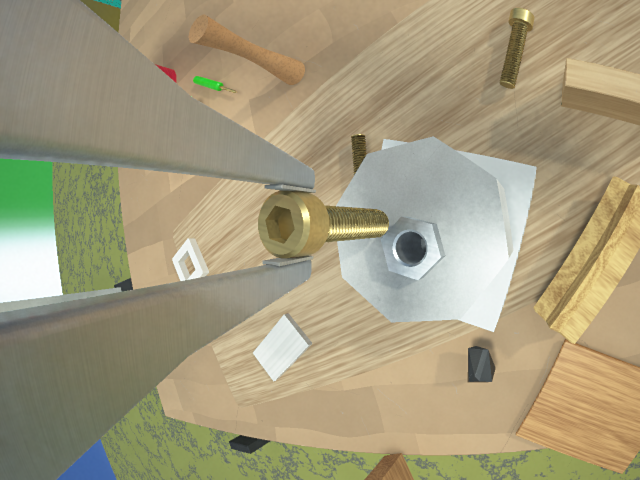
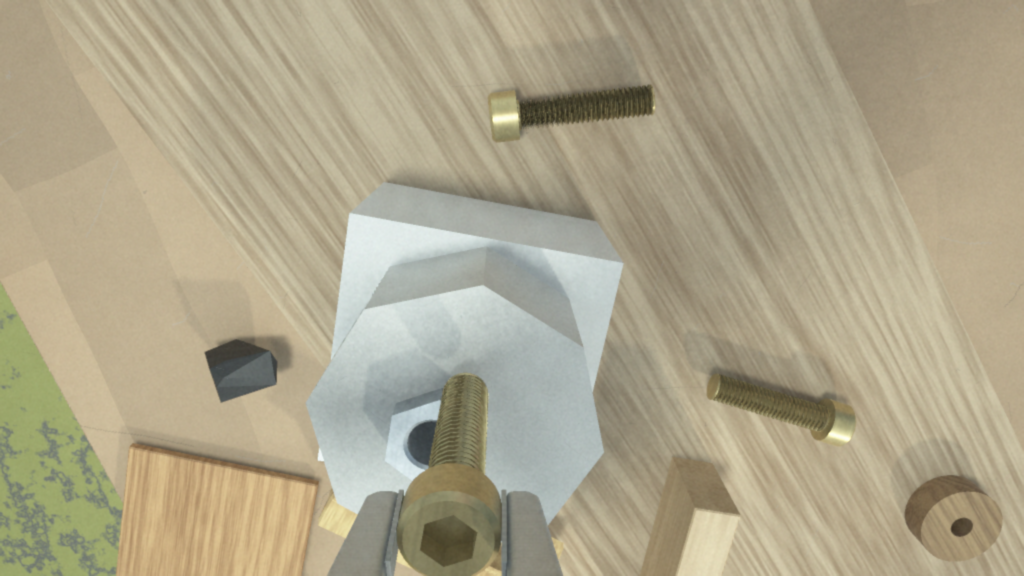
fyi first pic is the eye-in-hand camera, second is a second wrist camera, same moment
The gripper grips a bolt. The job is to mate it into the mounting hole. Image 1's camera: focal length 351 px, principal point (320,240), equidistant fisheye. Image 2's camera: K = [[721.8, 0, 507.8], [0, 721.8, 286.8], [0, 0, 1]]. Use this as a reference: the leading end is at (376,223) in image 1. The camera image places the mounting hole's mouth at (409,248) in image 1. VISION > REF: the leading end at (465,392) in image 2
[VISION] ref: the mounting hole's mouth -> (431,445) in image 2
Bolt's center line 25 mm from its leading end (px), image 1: (347,223)
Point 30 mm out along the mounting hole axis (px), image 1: (379,254)
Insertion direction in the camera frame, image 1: [0.56, -0.04, 0.83]
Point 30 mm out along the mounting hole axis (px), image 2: (419,511)
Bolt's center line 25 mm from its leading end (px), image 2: (460,439)
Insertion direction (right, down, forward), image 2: [-0.01, -0.28, 0.96]
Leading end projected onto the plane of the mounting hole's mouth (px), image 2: (465,392)
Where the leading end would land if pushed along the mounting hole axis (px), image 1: (376,223)

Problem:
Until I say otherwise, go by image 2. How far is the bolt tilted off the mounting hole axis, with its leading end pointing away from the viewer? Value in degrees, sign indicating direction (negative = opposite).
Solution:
0.0

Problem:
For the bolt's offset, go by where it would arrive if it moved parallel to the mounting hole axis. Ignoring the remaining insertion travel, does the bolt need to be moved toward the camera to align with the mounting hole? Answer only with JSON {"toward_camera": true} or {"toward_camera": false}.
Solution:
{"toward_camera": false}

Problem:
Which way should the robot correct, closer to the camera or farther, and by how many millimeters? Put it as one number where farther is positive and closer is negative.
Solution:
+16 mm

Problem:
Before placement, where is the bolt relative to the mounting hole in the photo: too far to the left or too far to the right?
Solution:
It's too far to the right.

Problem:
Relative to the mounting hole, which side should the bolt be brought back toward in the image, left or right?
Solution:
Left

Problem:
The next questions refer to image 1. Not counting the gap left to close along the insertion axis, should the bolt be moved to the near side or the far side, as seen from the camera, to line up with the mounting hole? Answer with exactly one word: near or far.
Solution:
near

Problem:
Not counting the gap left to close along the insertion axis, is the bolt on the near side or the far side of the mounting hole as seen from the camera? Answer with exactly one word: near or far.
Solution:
far
